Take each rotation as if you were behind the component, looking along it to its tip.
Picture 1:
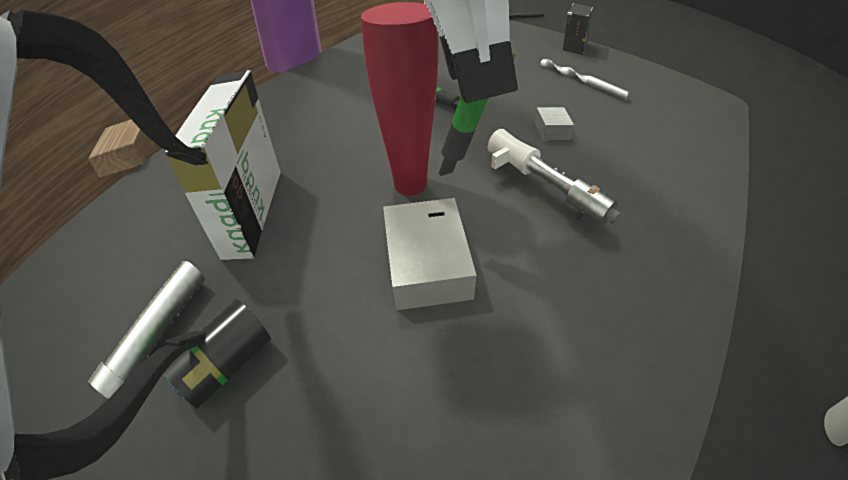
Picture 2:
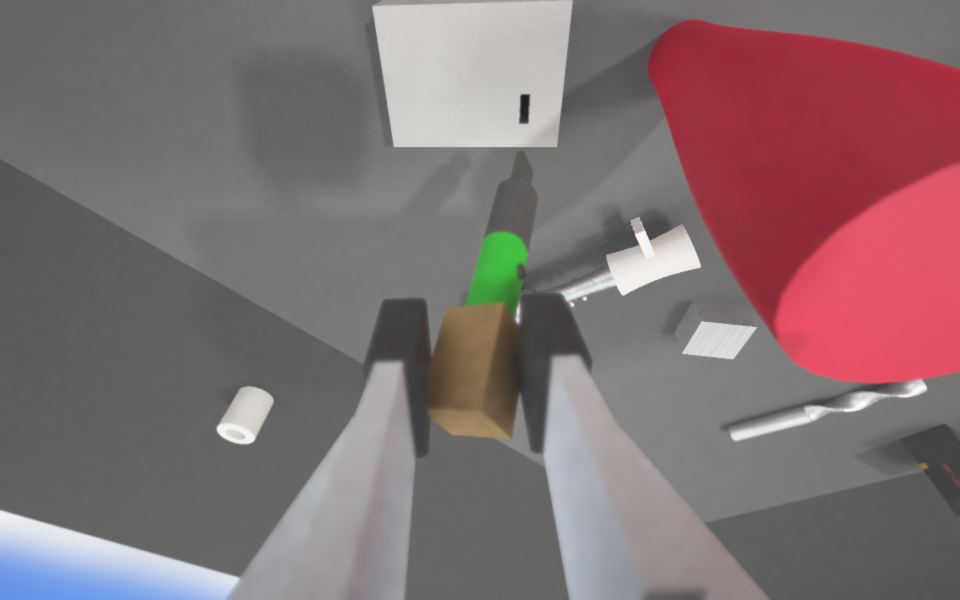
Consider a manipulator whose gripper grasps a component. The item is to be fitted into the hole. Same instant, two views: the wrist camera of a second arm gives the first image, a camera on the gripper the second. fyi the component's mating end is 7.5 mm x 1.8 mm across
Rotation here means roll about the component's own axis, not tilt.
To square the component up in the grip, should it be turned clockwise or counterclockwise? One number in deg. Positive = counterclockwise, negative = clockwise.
-27

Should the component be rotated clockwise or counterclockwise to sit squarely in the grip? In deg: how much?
Clockwise, 27°
